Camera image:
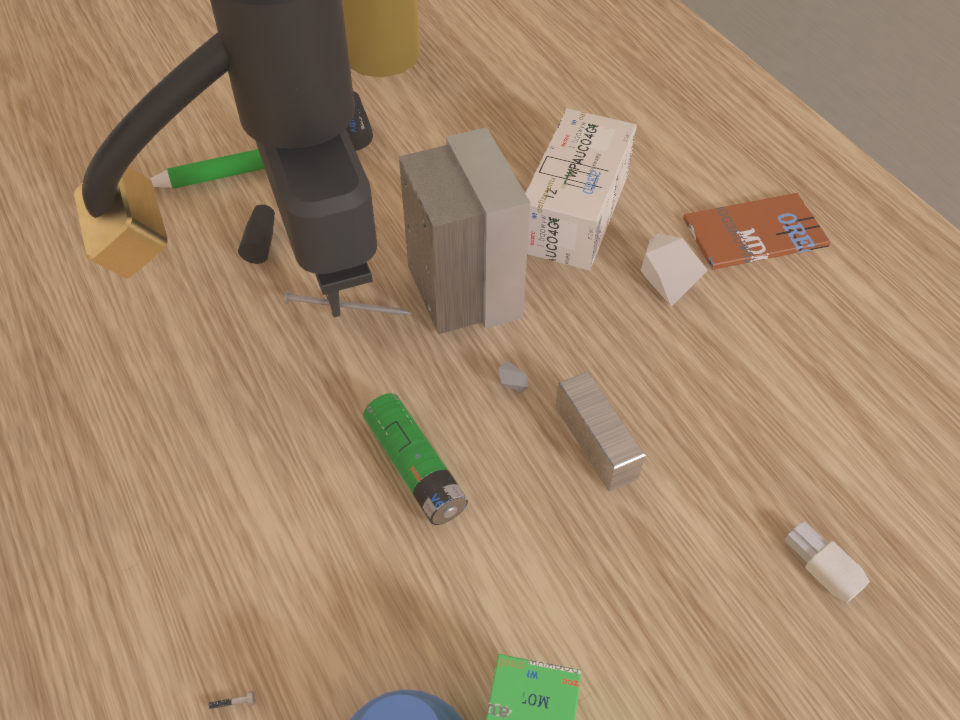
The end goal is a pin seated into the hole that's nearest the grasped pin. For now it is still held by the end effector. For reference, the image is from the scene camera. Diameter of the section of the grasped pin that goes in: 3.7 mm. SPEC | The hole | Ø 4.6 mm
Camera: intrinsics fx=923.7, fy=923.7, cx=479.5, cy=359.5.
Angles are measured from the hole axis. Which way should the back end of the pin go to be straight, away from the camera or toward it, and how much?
Toward the camera, 15 degrees.
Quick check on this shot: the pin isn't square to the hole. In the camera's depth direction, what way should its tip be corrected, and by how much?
Away from the camera, 15°
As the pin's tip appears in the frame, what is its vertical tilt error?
Tip tilted down
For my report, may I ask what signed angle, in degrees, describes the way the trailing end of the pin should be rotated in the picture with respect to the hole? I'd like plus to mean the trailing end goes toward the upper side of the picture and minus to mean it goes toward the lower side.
-23°
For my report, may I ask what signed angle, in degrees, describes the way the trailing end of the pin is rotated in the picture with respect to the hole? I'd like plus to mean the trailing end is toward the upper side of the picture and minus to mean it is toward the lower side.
+23°
